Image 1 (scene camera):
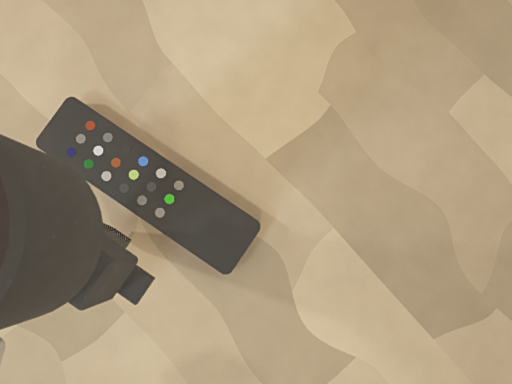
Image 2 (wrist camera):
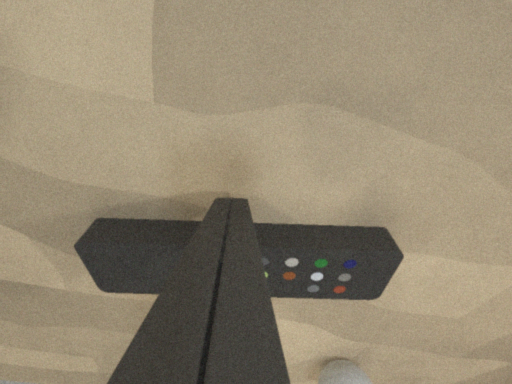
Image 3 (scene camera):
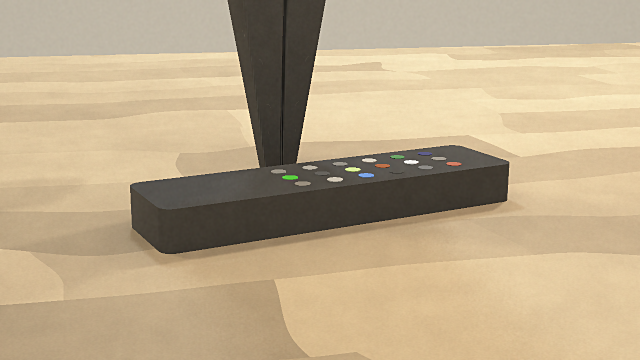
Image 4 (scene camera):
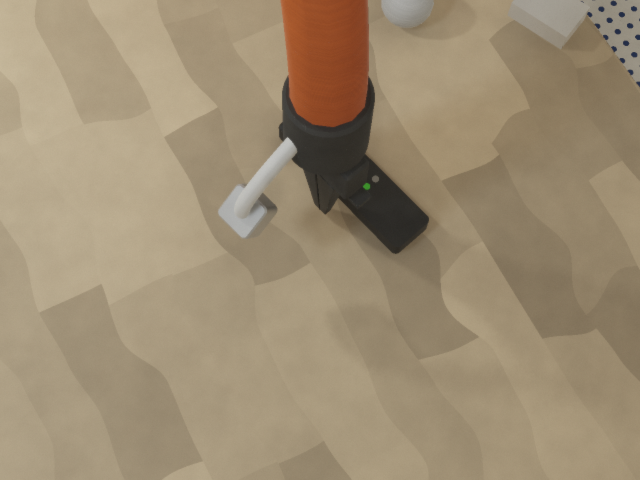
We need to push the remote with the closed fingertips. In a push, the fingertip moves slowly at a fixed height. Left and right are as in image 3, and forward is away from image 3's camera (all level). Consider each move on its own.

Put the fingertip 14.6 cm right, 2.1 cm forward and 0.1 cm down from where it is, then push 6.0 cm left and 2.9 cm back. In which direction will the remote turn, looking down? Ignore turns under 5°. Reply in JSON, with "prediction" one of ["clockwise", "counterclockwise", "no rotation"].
{"prediction": "no rotation"}

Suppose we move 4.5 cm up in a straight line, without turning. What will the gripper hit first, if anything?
Nothing

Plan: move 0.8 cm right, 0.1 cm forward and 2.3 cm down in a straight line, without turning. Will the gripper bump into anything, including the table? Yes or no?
Yes

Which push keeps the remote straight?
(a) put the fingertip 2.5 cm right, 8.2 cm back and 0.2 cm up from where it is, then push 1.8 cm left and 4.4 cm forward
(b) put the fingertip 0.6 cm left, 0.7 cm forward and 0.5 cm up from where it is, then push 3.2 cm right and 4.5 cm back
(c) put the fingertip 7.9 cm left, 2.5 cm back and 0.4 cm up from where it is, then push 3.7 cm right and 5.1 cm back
(b)

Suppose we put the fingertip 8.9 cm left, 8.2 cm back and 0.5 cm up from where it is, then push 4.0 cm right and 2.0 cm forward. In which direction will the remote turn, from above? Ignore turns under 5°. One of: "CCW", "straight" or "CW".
straight

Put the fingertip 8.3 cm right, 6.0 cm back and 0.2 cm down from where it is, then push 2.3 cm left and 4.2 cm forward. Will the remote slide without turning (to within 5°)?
No

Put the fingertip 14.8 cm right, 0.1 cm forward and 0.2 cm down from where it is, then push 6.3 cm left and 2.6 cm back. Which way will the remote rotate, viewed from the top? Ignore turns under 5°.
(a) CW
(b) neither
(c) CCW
b
